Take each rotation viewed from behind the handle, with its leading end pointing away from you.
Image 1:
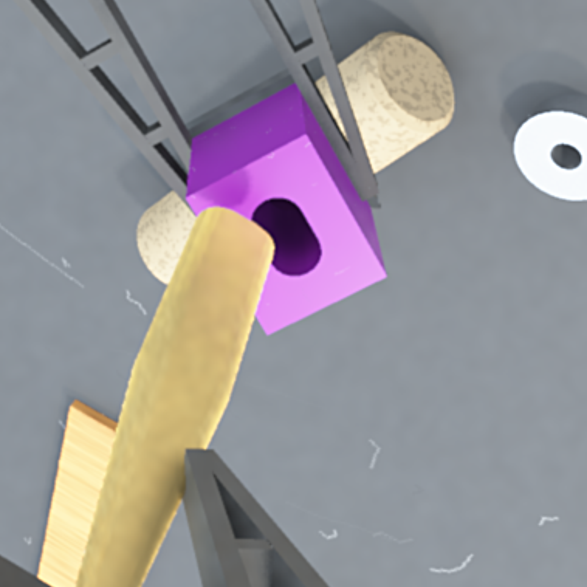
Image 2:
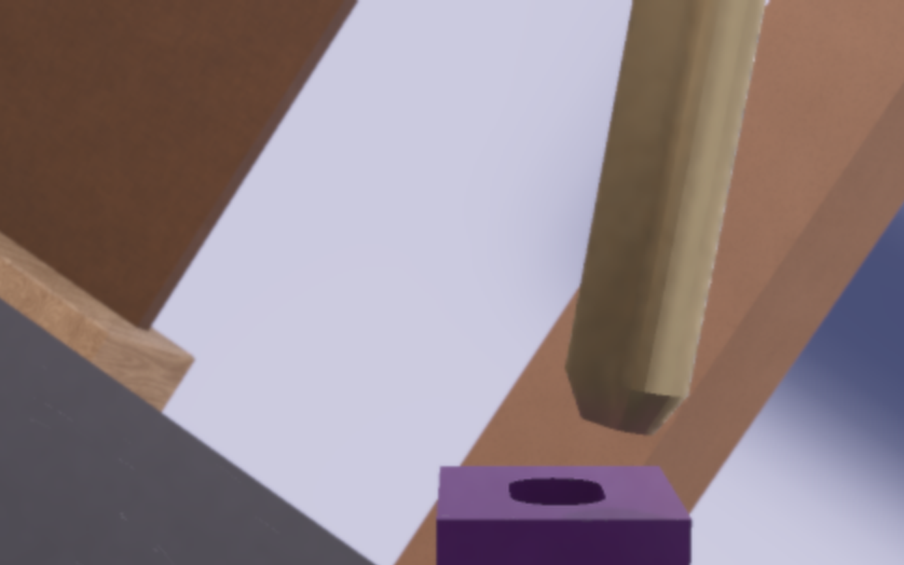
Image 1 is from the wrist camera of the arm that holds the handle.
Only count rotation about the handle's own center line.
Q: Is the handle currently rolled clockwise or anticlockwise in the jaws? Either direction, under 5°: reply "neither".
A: Clockwise
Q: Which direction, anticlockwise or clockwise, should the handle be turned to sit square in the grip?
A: Anticlockwise
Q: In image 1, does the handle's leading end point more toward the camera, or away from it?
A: Away
